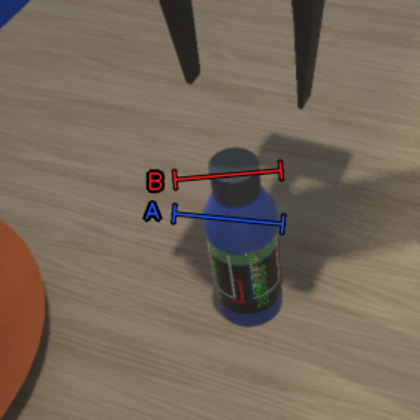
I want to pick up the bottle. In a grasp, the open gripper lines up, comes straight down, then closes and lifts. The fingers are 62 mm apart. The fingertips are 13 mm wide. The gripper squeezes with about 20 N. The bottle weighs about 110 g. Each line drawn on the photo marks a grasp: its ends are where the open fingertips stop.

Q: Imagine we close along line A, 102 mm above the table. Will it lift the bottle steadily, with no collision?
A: No.
